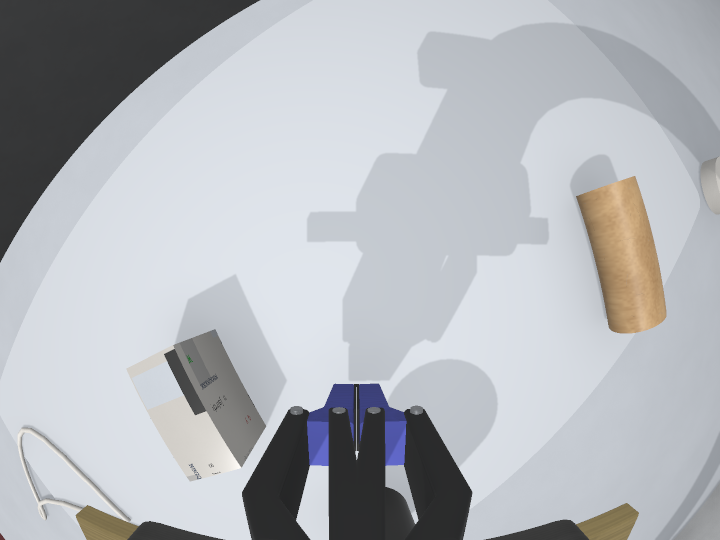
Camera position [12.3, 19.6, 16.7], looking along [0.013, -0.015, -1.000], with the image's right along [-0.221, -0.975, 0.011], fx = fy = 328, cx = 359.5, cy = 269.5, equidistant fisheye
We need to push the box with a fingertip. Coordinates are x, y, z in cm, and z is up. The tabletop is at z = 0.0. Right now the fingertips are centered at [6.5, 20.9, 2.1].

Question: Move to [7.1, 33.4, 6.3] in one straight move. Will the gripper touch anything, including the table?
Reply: Yes.

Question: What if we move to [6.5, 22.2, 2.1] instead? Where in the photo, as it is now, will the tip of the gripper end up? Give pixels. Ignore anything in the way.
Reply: [330, 407]

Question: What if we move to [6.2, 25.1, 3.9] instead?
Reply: [265, 438]
